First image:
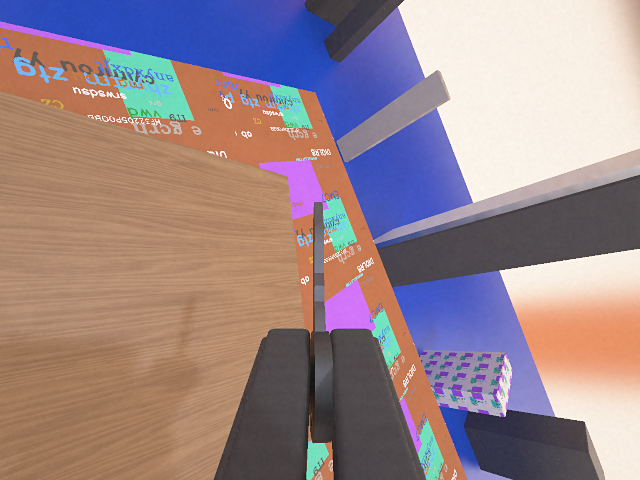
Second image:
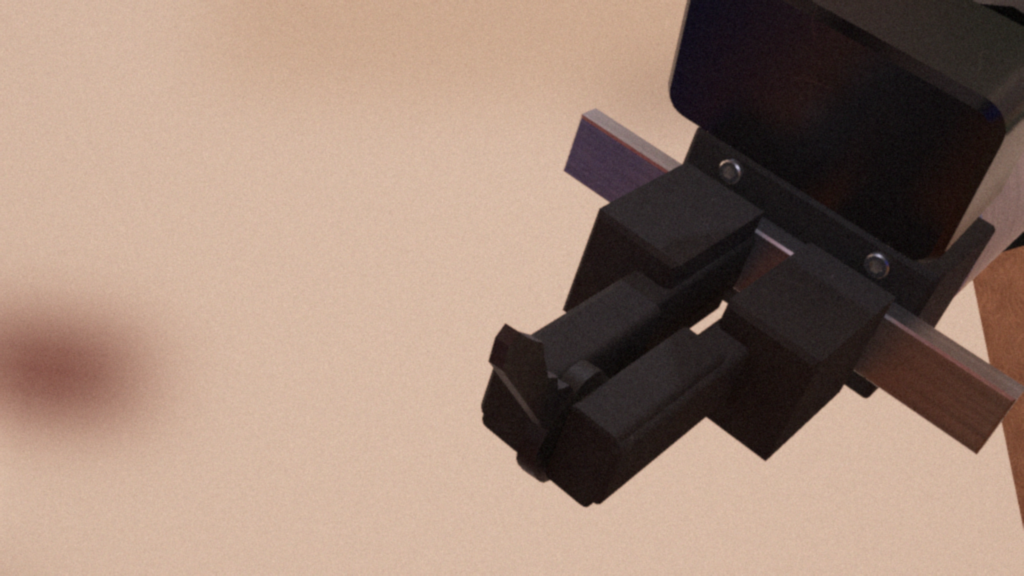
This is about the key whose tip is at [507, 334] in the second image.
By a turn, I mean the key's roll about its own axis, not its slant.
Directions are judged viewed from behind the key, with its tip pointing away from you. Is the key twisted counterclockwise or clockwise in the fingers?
Clockwise

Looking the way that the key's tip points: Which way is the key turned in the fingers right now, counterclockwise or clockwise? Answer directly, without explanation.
Clockwise

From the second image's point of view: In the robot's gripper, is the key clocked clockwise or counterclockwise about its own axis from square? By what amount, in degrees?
Counterclockwise, 5°

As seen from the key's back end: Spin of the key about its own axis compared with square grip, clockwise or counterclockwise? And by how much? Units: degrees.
Clockwise, 5°
